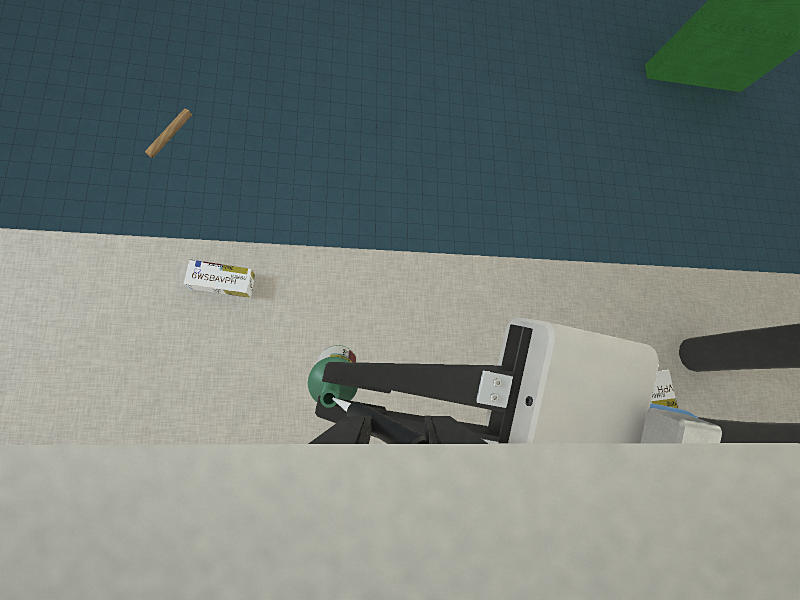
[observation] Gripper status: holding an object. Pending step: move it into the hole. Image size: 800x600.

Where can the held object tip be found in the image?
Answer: (333, 398)

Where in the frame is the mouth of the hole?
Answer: (329, 398)

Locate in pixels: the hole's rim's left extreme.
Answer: (323, 398)

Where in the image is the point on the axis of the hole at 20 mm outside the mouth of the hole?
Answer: (326, 410)

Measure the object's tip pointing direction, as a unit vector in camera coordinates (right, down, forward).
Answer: [-0.49, 0.00, 0.87]

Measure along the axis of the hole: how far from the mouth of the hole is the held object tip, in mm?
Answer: Can't tell exactly when looking along the axis: probably 0 to 15 mm. A look from the side would settle it.

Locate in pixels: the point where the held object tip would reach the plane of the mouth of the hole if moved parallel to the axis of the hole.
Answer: (333, 398)

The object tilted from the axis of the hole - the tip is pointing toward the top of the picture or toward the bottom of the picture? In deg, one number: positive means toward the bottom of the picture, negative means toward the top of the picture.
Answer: 1

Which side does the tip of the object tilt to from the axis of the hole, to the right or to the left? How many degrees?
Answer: 24° left

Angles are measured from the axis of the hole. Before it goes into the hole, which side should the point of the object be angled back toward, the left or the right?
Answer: It should be angled back toward the right.
